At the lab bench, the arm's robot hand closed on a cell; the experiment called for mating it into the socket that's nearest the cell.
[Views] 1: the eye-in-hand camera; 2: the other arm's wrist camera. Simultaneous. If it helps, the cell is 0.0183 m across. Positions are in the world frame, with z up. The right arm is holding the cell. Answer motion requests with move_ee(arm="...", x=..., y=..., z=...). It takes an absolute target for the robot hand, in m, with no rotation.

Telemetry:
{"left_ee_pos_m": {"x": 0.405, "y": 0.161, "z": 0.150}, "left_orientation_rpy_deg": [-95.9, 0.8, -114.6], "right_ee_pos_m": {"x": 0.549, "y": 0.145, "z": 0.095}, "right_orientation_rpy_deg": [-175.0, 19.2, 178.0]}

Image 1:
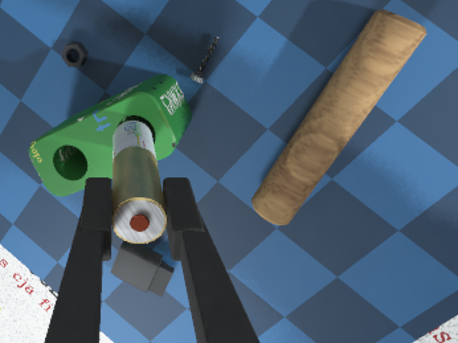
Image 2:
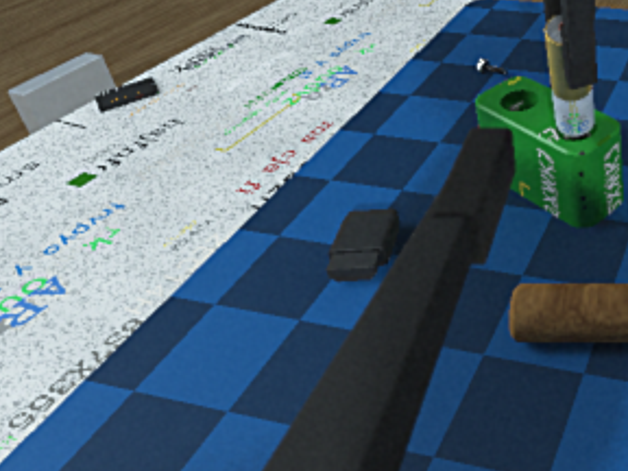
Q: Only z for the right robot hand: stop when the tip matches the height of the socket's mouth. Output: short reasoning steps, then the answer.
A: Now at {"x": 0.549, "y": 0.145, "z": 0.095}
Move by {"x": 0.000, "y": 0.000, "z": -0.005}
x: 0.549 + 0.000 = 0.549
y: 0.145 + 0.000 = 0.145
z: 0.095 - 0.005 = 0.090
Final answer: move_ee(arm="right", x=0.549, y=0.145, z=0.090)
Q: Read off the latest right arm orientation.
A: [-175.0, 19.2, 178.0]
